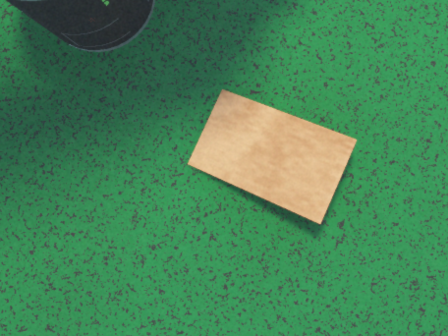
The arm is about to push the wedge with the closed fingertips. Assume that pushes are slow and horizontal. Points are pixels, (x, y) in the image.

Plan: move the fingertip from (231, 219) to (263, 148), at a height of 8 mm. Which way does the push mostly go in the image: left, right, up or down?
up

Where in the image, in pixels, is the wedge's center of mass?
(287, 162)

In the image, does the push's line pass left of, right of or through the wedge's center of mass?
Left of it

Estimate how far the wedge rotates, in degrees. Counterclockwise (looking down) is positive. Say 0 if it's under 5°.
-33
